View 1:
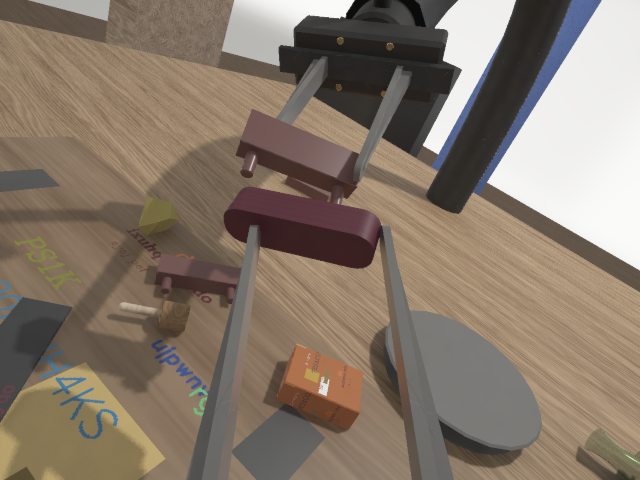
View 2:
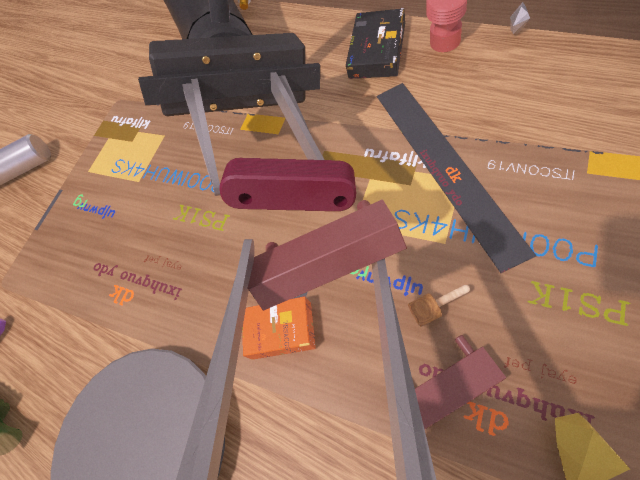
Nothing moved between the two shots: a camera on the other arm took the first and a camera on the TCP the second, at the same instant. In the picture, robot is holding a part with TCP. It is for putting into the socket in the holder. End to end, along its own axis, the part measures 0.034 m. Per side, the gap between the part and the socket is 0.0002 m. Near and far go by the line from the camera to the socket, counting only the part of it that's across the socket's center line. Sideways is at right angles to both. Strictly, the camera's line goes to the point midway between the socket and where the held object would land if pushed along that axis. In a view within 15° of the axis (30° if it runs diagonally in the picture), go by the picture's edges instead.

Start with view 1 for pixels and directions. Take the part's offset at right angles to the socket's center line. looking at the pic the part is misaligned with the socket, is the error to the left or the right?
to the left
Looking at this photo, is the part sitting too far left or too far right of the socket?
It's sitting too far left.
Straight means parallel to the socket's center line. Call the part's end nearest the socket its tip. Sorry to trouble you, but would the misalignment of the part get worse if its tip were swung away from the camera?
Yes
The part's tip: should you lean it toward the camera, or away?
toward
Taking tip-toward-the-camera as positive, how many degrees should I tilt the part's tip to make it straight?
10 degrees
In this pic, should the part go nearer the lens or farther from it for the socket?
Nearer
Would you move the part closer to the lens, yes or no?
Yes
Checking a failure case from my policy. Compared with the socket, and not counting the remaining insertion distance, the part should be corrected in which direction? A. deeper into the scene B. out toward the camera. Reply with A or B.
B
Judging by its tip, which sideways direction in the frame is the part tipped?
Right
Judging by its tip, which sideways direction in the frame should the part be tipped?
Left
